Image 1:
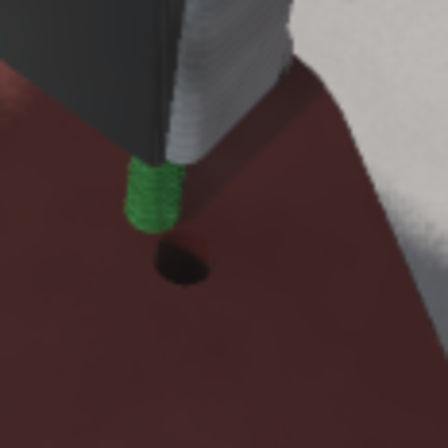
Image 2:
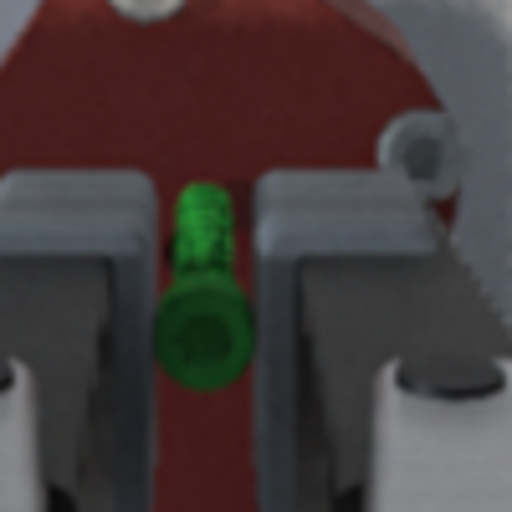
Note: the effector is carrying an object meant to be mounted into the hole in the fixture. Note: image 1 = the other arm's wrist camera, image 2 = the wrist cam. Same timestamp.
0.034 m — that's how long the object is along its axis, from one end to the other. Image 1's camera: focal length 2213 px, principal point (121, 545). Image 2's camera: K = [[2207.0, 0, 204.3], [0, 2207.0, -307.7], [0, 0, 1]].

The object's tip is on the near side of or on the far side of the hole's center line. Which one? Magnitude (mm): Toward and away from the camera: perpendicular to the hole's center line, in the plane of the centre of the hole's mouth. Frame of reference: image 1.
far side, 2.7 mm
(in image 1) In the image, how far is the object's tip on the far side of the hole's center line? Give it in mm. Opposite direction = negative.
2.7
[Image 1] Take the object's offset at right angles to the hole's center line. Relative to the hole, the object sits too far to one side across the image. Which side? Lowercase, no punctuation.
left
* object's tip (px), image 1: (152, 211)
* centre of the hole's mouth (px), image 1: (184, 258)
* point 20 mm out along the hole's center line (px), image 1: (209, 85)
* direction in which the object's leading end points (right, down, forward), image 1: [-0.06, 0.43, 0.90]
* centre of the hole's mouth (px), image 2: (194, 254)
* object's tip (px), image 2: (204, 208)
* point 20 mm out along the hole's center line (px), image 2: (192, 331)
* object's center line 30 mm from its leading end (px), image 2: (204, 324)
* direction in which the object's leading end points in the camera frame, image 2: [0.00, 0.00, 1.00]
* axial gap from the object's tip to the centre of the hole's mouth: 1.3 mm
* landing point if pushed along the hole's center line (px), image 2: (204, 204)
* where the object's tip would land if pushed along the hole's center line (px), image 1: (151, 222)
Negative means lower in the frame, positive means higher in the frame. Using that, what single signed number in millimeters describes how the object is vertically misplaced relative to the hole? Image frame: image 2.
+3.7 mm
